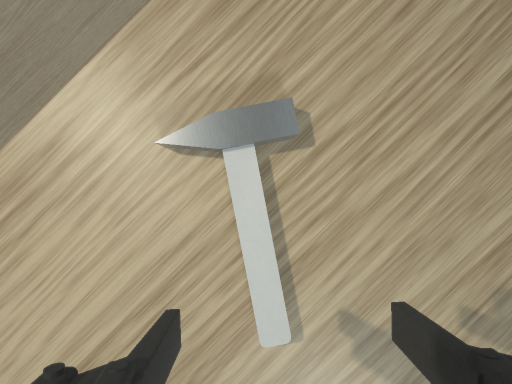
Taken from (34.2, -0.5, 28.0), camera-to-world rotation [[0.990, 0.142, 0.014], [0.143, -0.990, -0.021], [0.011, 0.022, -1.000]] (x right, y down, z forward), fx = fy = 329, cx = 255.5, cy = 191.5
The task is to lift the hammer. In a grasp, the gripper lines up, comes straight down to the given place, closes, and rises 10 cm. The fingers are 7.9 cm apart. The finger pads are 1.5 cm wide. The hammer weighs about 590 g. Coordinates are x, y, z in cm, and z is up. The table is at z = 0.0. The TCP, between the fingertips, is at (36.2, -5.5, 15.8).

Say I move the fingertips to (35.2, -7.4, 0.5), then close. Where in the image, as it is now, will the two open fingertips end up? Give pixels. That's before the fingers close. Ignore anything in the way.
(204, 269) and (298, 266)

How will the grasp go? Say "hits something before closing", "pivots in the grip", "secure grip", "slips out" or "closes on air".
pivots in the grip
